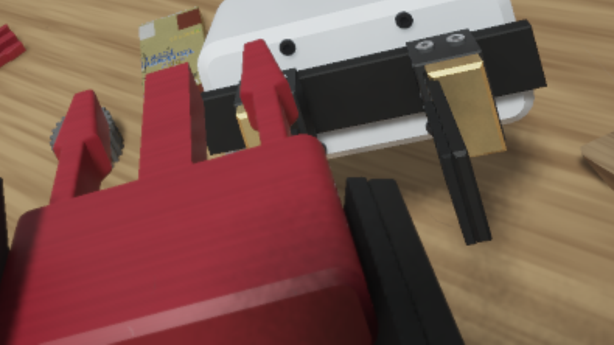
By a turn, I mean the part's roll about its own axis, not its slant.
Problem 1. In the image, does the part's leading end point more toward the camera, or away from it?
away
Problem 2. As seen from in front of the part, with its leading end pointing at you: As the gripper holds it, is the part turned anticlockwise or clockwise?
clockwise
